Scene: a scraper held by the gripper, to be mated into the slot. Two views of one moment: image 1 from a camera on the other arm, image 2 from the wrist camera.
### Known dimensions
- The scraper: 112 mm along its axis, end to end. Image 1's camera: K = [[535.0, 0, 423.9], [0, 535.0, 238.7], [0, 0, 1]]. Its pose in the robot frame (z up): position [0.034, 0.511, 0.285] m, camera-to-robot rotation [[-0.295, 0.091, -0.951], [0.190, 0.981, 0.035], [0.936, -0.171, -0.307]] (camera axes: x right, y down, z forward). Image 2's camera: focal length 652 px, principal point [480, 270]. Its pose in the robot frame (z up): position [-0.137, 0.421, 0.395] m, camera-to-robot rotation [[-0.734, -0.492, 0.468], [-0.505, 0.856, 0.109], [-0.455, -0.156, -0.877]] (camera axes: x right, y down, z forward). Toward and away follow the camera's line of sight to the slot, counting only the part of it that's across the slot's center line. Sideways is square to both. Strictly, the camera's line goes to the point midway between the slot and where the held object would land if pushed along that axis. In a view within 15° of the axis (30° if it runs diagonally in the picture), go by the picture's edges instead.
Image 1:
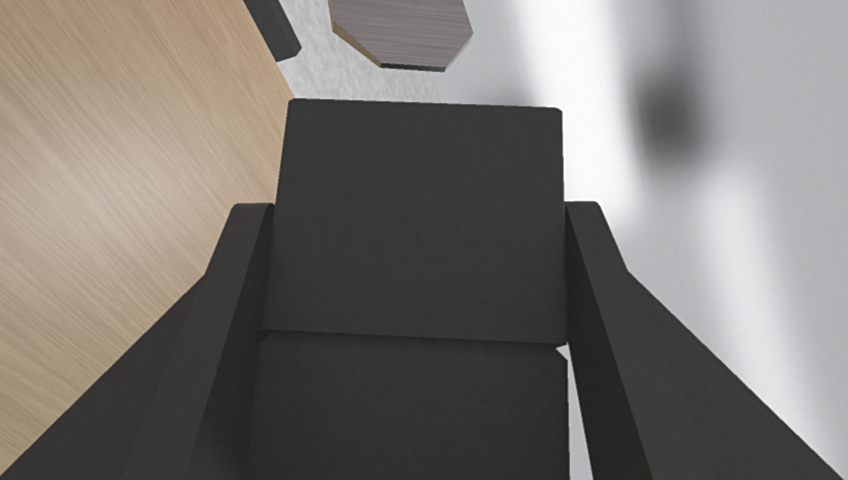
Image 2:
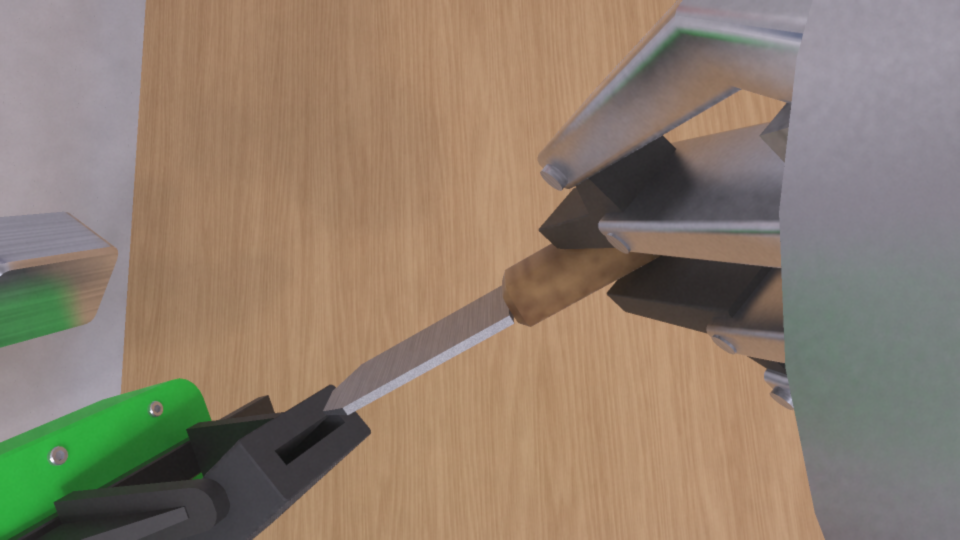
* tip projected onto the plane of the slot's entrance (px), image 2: [309, 422]
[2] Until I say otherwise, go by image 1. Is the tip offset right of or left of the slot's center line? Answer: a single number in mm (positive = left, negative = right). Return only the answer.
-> 2
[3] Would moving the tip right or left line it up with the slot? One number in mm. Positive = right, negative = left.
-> 2
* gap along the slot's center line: 9 mm
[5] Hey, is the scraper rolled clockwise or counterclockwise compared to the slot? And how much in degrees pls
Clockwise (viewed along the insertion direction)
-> counterclockwise, 17 degrees
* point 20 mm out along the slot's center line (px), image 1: [431, 21]
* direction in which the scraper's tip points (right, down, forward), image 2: [-0.86, 0.49, 0.17]
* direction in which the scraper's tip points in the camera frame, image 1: [0.18, 0.87, -0.46]
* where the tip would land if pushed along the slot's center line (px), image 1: [410, 119]
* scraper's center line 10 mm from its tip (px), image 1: [403, 24]
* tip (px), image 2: [329, 402]
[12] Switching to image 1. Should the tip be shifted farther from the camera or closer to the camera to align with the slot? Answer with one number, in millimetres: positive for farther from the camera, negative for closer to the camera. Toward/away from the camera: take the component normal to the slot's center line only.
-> 3
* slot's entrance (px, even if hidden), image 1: [425, 130]
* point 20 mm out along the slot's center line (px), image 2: [358, 390]
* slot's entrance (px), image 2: [312, 435]
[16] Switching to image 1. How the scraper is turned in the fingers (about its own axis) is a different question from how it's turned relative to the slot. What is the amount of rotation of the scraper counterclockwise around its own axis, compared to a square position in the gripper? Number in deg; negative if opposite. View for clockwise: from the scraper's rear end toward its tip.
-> 1
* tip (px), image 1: [413, 67]
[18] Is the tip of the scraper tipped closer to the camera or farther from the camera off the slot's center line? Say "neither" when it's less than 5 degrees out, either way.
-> closer
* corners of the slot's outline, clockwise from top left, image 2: [274, 450], [334, 409], [345, 422], [286, 465]
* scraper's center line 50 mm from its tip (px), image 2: [498, 308]
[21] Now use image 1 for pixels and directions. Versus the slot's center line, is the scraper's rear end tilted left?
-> yes
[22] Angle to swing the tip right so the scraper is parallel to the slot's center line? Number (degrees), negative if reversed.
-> -13
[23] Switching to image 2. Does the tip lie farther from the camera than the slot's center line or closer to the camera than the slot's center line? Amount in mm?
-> farther, 3 mm
